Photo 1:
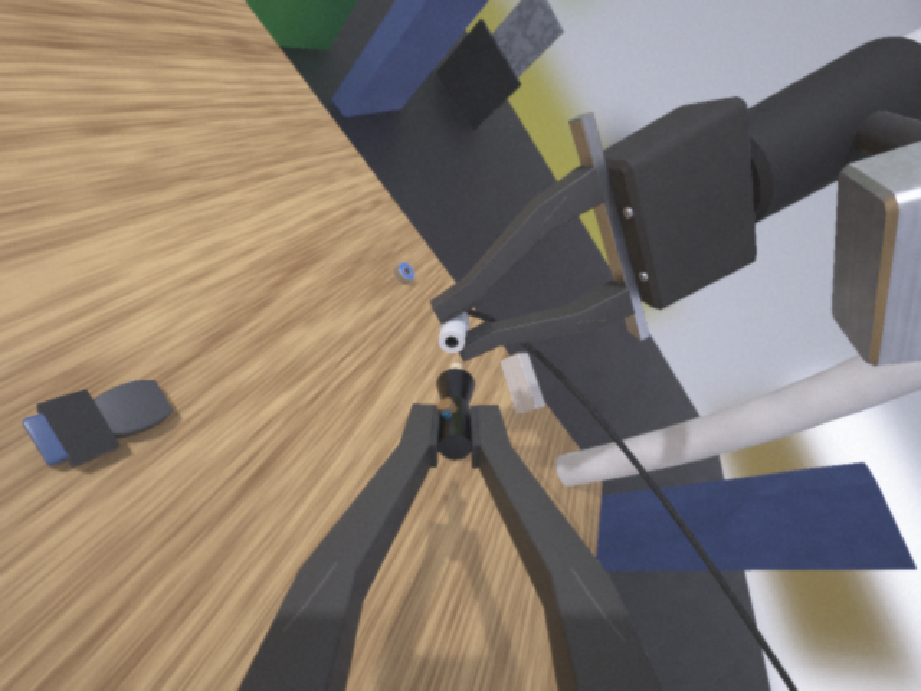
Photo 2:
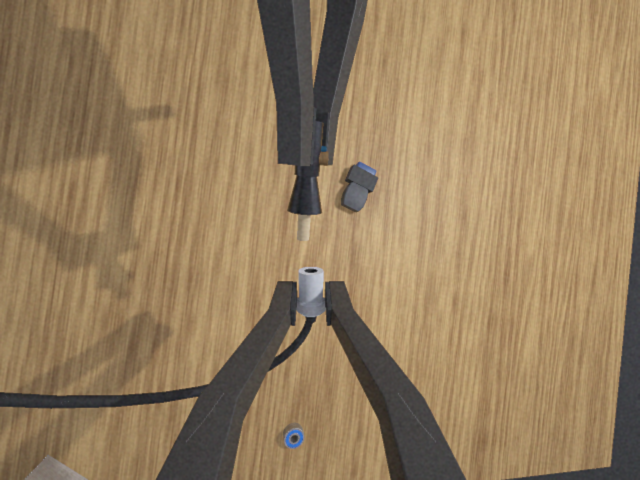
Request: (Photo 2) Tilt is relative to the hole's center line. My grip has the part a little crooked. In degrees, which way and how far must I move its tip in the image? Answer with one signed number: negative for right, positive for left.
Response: -4°

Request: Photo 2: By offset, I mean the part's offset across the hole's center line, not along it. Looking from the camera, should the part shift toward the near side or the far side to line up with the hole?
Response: Far side

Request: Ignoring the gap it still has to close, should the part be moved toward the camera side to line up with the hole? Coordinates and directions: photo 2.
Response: No

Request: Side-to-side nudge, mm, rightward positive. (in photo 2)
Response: 4.2 mm

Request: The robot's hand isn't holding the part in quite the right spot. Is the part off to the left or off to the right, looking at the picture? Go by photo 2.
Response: It's off to the left.

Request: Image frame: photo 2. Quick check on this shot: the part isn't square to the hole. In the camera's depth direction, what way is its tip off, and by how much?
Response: Away from the camera, 6°

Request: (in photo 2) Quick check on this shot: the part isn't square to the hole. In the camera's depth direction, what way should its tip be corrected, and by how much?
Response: Toward the camera, 6°

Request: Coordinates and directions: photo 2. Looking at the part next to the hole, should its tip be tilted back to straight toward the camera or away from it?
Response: Its tip should be tilted back toward the camera.
